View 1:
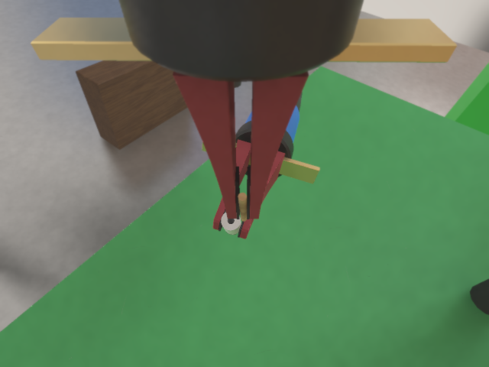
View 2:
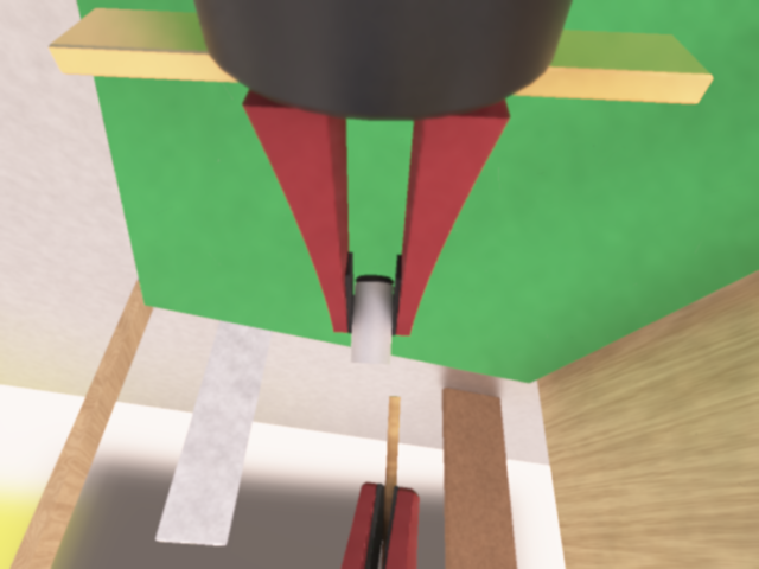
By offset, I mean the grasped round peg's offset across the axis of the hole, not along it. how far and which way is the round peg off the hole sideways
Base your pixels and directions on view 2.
10.1 mm right
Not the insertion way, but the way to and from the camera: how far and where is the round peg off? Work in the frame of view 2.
2.7 mm too close to the camera
